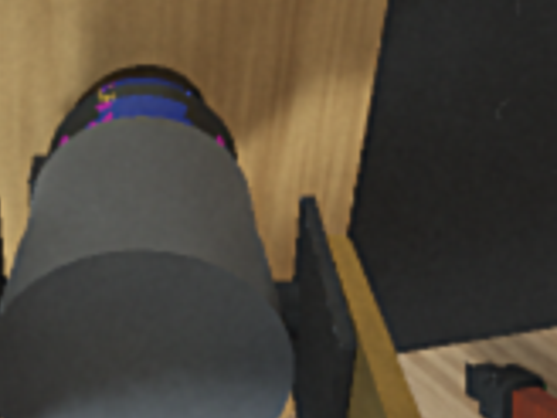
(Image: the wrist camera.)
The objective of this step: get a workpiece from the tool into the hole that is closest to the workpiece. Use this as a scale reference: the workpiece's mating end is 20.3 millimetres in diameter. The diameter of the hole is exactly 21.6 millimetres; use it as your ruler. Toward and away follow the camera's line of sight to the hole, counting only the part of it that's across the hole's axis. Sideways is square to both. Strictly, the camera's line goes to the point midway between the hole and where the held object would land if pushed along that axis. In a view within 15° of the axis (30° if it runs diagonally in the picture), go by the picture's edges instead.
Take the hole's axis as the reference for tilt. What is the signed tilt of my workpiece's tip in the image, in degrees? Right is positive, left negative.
14°

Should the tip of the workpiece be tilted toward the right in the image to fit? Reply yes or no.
no

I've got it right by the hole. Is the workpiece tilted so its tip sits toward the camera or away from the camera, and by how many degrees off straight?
Tip away from the camera, 7°
